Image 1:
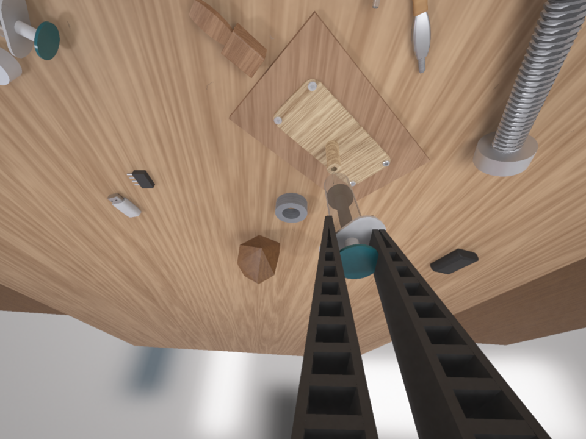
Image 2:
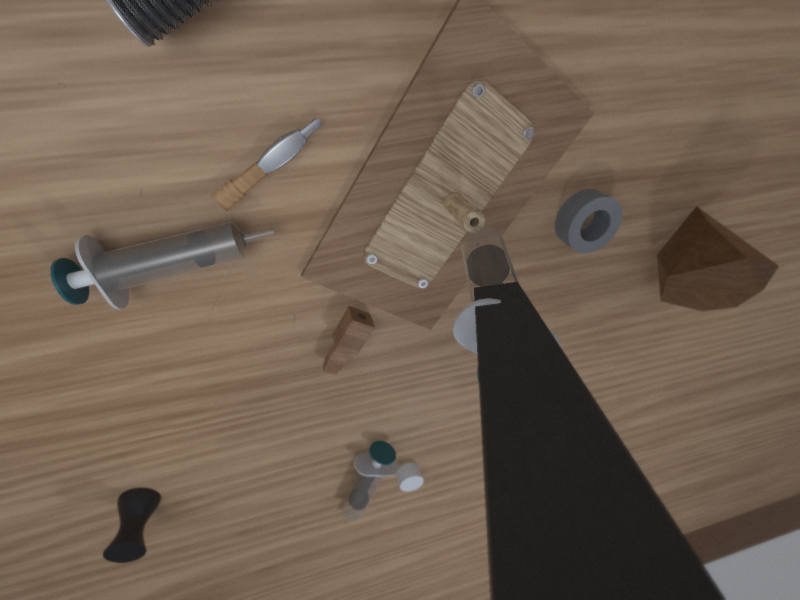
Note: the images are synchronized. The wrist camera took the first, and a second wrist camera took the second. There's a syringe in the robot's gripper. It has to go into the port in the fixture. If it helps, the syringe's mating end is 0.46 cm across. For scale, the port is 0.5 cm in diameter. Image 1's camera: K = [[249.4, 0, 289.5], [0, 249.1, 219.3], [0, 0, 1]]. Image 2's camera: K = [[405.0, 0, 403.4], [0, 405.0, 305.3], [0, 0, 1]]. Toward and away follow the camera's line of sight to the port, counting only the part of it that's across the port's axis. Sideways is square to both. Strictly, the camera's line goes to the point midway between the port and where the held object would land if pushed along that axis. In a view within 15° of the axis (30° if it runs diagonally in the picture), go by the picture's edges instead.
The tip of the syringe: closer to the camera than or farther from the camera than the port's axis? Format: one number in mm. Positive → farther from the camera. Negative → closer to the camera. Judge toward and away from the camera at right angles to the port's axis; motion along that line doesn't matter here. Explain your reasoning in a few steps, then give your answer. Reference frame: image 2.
Image 2: tip at (478, 228), port at (474, 222)
Image 1: tip at (334, 173), port at (334, 169)
Let g be the gap along the axis, d the offset away from image 2's camera, and s the offset downward in image 2
s ≈ 1.1 mm
In image 2 it looks 3.5 mm out along the axis: 0.55 g + 0.83 d = 3.5
In image 1 it looks -0.3 mm across the axis (right is positive): -0.9 d - 0.43 s = -0.3
Solving: g = 6.7 mm, d = -0.2 mm
Answer: -0.2
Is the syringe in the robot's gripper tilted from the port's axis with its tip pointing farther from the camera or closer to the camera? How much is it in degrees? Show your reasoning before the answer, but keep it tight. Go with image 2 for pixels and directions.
Tip at (478, 228)
30 mm back along its center line: (486, 259)
If it were straight, that would be at (506, 256)
The difference has a component of 10.0 px closer to the camera
At about 1.82 px/mm, that's 10.0 / 1.82 = 5.5 mm
Its rear end leans asin(5.5 / 30) = 11° that way, so its tip points farther from the camera
Answer: farther, 11°
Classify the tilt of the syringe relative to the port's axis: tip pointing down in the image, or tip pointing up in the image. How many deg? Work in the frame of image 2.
up, 13°
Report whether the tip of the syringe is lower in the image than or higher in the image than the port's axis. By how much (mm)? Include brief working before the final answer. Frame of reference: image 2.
Tip at (478, 228), port at (474, 222)
Gap along the axis ≈ 6.5 mm
Pushed straight in, it lands at (472, 223)
Its miss has a component of 2.3 px down in the image
Scale that way ≈ 2.07 px/mm
Offset = 2.3 / 2.07 = 1.1 mm
Answer: lower, 1.1 mm
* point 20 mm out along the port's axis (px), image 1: (335, 187)
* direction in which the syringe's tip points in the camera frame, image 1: [0.03, -0.59, 0.80]
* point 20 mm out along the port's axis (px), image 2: (491, 238)
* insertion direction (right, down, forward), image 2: [-0.26, -0.54, 0.80]
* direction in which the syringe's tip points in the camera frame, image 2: [0.03, -0.59, 0.80]
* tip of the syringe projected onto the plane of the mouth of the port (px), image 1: (333, 168)
